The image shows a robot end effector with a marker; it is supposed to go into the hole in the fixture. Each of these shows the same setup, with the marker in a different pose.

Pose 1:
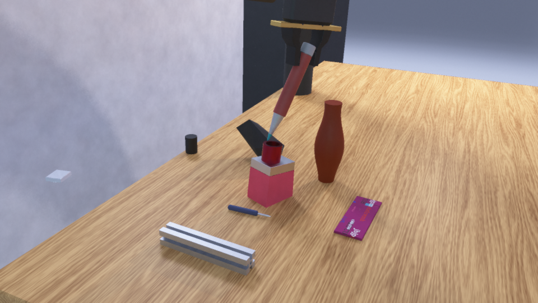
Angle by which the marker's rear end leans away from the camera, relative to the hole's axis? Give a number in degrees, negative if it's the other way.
12
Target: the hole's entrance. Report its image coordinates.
(272, 143)

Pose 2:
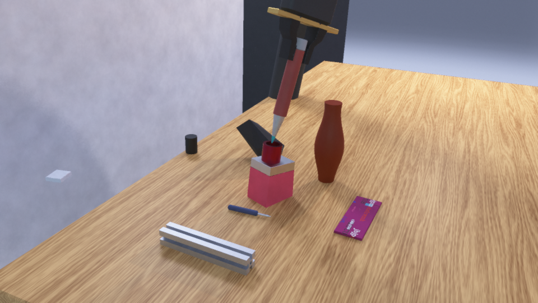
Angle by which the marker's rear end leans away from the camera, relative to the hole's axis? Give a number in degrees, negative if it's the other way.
6
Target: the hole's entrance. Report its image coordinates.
(272, 143)

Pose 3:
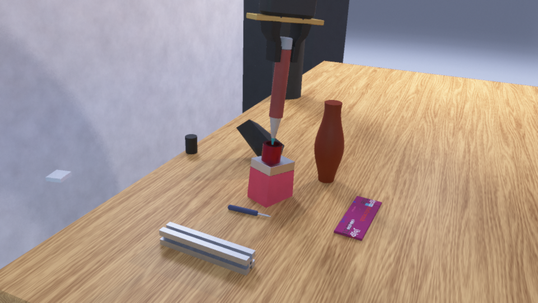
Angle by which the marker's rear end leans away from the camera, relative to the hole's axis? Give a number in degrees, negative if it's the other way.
0
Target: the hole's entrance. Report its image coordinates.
(272, 143)

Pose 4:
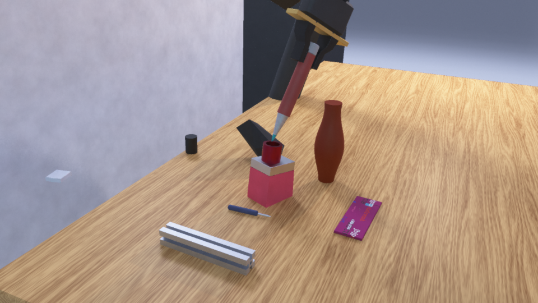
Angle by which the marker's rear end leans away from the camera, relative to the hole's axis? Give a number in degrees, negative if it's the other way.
14
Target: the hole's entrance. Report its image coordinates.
(272, 143)

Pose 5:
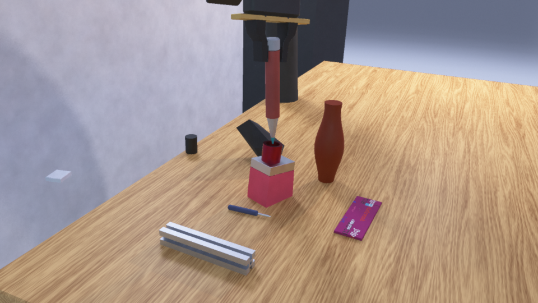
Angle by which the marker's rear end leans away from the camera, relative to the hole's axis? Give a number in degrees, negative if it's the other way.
-6
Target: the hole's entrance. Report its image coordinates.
(272, 143)

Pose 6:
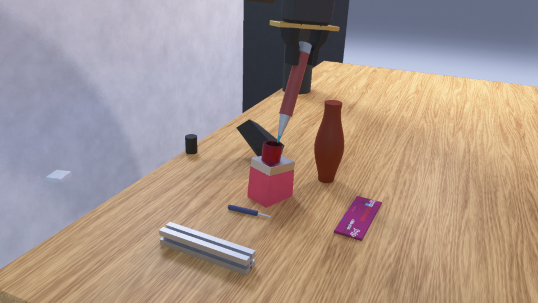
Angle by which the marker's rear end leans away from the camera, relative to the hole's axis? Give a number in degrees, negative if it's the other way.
19
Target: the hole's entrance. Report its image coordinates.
(272, 143)
